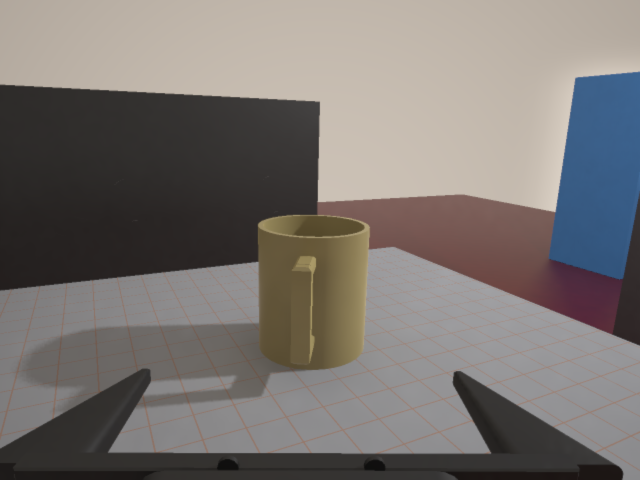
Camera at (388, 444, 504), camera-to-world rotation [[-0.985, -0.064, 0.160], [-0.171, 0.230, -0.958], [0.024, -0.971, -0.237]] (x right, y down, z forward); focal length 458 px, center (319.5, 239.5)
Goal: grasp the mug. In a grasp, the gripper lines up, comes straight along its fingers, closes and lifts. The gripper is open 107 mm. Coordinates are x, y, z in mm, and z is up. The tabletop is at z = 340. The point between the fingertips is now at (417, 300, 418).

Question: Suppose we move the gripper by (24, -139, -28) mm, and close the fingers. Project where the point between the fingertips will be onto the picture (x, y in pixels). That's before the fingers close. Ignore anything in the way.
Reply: (309, 302)

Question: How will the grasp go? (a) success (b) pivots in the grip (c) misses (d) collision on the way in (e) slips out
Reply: a

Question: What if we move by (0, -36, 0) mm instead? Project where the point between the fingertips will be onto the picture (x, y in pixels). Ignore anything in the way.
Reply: (320, 333)

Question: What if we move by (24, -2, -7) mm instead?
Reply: (240, 382)
